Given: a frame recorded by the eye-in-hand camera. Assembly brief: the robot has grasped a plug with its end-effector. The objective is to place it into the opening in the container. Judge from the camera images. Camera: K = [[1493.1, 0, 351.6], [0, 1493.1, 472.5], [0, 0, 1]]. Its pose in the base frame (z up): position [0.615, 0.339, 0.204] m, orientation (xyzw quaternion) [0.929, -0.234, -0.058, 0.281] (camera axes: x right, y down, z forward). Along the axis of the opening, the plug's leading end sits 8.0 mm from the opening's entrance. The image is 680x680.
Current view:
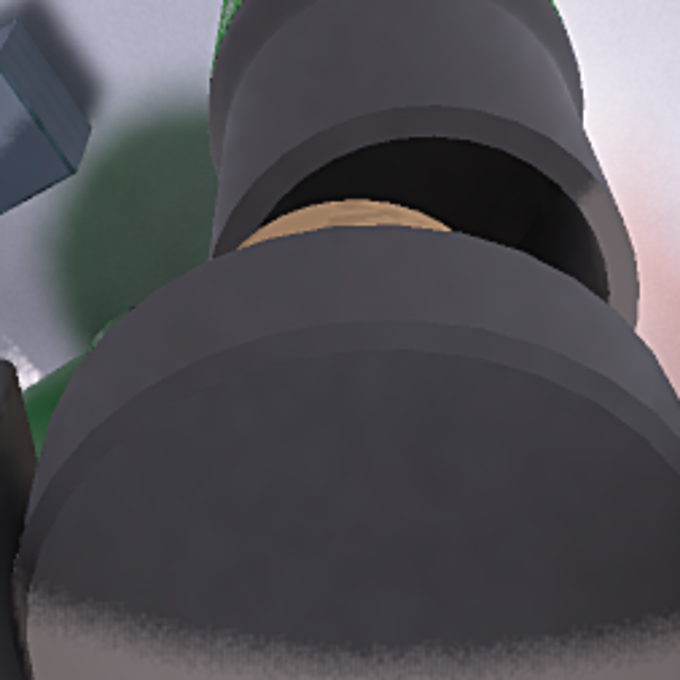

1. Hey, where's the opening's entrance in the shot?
(422,316)
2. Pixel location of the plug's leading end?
(352,340)
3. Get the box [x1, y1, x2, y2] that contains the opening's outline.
[235, 137, 609, 471]
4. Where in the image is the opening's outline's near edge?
(407,137)
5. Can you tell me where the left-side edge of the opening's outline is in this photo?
(236,334)
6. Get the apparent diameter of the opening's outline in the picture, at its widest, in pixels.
375 px
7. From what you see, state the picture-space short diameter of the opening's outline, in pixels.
333 px
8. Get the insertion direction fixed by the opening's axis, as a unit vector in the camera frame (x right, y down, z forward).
[-0.02, -0.55, 0.84]
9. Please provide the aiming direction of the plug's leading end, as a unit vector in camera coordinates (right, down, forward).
[-0.04, -0.58, 0.82]
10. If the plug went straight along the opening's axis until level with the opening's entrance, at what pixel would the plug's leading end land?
(350,290)
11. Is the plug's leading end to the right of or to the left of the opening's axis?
Left
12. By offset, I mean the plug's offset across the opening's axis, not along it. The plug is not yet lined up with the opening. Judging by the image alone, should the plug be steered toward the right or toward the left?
Toward the right
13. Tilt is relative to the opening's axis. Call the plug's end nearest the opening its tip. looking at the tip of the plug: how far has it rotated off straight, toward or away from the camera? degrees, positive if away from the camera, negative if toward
-2°
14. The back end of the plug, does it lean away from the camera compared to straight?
Yes
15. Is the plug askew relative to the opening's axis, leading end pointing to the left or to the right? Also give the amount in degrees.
Left, 1°
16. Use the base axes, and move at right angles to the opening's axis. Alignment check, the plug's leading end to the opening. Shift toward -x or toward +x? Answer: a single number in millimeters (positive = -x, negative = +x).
-3.8
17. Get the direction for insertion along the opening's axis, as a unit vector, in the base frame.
[0.00, 0.00, -1.00]
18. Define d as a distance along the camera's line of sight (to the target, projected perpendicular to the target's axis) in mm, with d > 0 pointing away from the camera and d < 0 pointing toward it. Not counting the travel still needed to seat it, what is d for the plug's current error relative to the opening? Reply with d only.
-2.8
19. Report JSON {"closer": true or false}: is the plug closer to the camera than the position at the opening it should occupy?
{"closer": true}
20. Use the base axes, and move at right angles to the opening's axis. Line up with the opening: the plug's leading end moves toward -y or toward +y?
-y
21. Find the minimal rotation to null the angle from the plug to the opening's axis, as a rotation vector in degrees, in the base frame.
[-2, 0, 0]
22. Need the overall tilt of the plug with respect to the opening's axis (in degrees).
2°
